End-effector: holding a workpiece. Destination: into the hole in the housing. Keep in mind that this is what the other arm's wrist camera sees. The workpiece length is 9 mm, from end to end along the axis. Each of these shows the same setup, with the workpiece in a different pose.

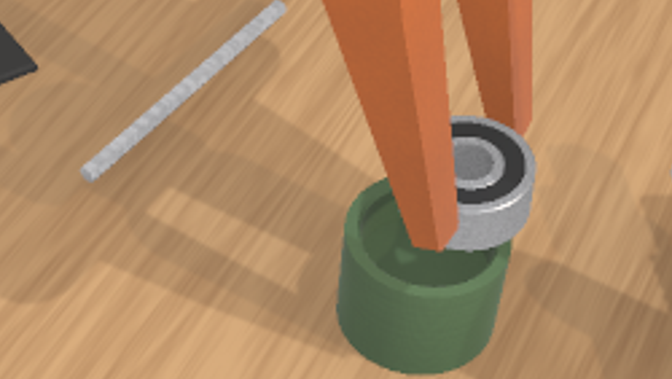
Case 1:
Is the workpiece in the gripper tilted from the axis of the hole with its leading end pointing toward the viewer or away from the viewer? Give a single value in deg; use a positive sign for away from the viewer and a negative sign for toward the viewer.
+1
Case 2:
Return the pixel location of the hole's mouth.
(428, 232)
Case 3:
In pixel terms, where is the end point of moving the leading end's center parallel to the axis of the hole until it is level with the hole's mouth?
(458, 232)

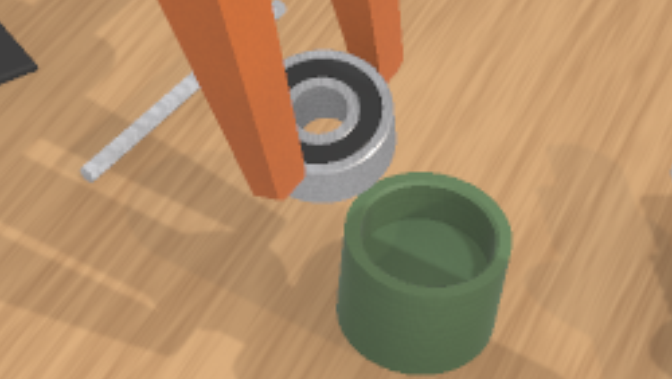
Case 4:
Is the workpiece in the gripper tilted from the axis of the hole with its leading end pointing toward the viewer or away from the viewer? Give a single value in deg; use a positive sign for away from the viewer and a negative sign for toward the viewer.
+16
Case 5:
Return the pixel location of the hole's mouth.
(428, 232)
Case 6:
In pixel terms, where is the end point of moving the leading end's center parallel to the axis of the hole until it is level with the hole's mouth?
(317, 235)

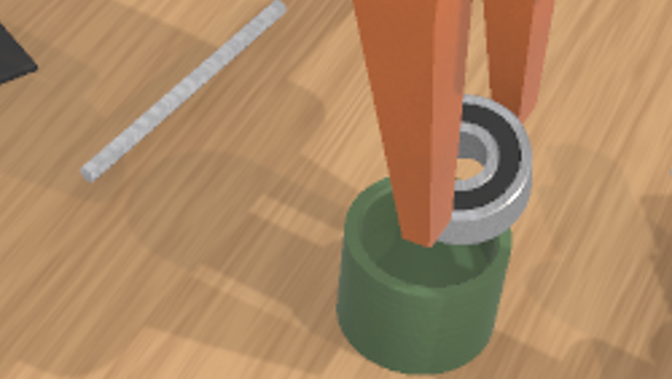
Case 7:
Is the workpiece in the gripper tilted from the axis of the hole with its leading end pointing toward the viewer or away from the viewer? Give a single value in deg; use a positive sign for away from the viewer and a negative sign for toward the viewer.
+20
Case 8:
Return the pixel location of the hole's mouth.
(428, 232)
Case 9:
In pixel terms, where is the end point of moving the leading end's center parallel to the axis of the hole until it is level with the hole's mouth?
(451, 245)

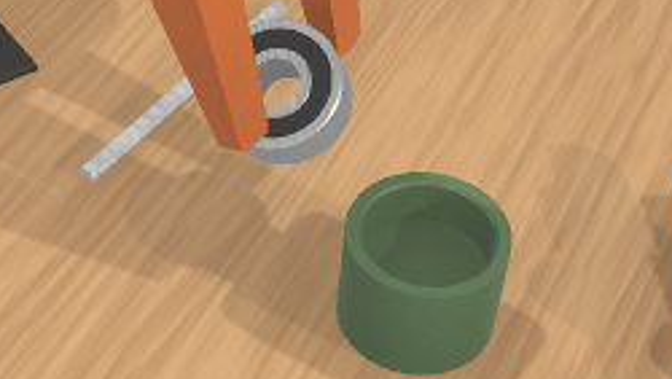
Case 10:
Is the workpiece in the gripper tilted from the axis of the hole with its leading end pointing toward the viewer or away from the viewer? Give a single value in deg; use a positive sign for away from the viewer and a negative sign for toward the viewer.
+29
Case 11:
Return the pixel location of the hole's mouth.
(428, 232)
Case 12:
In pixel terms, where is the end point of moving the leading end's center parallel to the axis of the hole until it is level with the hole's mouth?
(284, 162)

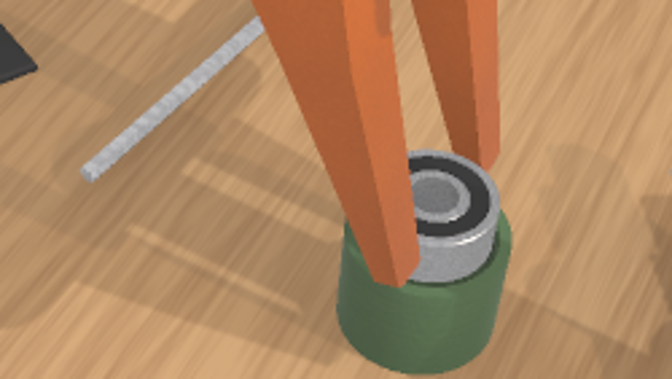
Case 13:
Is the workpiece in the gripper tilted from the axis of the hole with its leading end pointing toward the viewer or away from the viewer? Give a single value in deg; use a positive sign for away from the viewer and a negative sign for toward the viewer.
0
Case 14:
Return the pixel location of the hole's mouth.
(428, 232)
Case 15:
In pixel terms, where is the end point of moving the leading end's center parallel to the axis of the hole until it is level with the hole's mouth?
(427, 233)

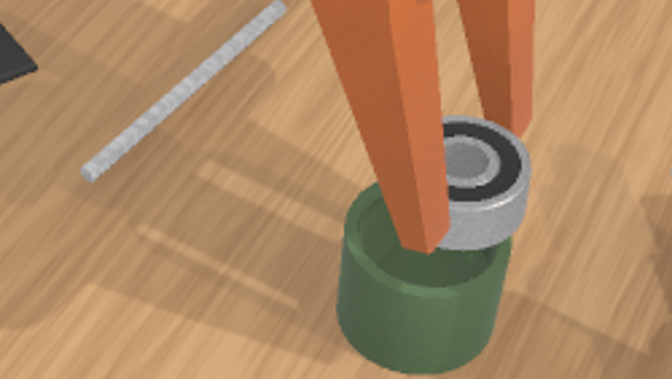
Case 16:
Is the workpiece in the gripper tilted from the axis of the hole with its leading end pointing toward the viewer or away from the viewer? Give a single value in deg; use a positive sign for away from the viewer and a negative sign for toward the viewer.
-1
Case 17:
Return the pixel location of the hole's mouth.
(428, 232)
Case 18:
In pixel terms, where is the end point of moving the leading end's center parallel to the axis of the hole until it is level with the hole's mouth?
(451, 241)
